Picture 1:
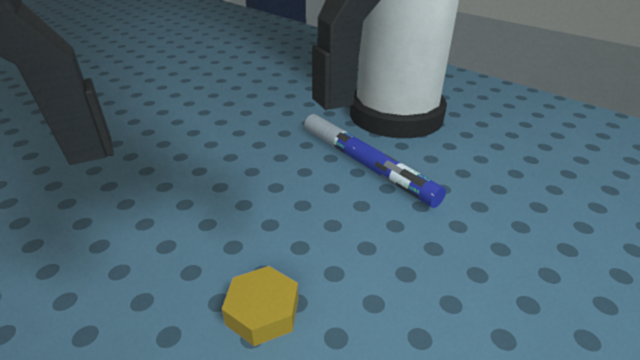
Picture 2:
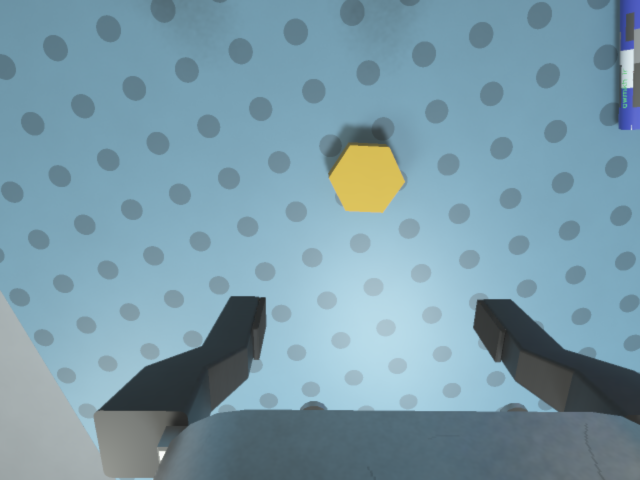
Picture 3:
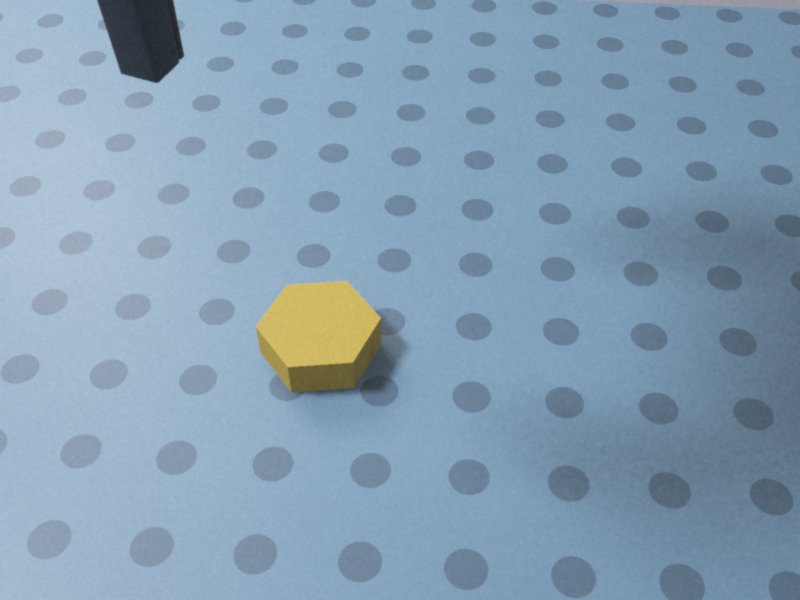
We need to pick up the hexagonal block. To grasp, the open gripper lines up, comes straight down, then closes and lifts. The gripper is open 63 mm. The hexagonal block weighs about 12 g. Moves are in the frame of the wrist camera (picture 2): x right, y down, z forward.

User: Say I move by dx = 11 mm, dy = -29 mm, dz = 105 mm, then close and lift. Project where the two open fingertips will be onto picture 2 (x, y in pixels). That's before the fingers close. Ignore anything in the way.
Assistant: (310, 225) and (427, 226)

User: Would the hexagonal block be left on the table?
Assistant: Yes.

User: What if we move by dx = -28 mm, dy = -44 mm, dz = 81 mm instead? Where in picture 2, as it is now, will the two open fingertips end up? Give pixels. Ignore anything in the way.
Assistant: (228, 192) and (358, 194)

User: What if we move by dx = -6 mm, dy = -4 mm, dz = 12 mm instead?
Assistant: (251, 292) and (443, 294)

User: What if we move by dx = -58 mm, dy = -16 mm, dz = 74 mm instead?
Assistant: (162, 252) and (296, 254)

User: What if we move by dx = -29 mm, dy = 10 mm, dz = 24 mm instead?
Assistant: (193, 327) and (369, 329)
